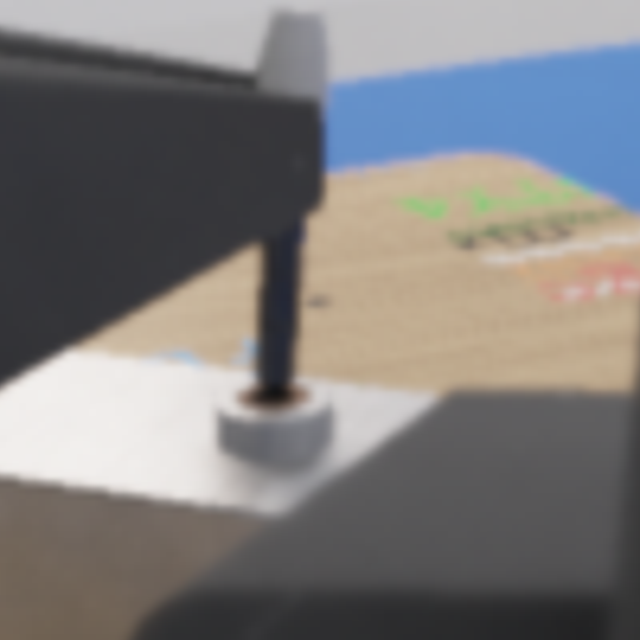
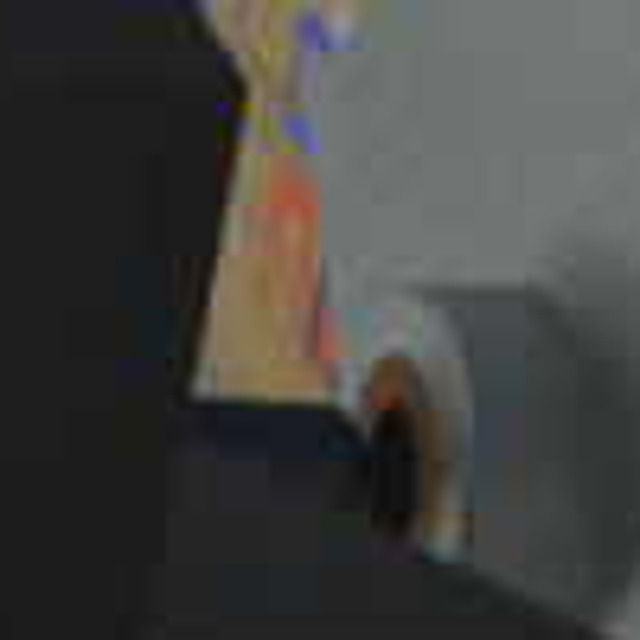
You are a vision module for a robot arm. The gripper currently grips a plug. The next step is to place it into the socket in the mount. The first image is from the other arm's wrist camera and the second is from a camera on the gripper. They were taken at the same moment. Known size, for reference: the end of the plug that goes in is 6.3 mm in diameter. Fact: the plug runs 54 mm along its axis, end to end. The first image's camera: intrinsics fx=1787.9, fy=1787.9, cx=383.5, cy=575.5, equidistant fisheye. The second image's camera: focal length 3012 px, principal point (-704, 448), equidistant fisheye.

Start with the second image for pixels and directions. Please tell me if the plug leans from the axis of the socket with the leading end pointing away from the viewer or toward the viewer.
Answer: Toward
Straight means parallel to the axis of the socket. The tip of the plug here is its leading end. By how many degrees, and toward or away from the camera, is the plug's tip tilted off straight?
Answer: 6 degrees, toward the camera.
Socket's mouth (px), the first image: (273, 396)
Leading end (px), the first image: (274, 384)
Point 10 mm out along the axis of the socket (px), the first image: (270, 331)
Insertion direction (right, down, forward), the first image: [0.02, 0.88, 0.47]
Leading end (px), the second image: (352, 474)
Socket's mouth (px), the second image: (391, 478)
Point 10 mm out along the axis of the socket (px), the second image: (183, 475)
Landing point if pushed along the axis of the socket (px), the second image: (390, 475)
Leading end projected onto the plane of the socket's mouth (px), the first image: (274, 396)
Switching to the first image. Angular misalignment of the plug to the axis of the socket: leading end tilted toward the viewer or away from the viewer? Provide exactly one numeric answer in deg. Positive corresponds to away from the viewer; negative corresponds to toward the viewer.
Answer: -3
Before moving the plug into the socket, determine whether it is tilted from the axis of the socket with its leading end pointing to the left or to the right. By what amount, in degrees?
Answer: Left, 6°
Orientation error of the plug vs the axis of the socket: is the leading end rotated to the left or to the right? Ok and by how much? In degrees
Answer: Left, 6°
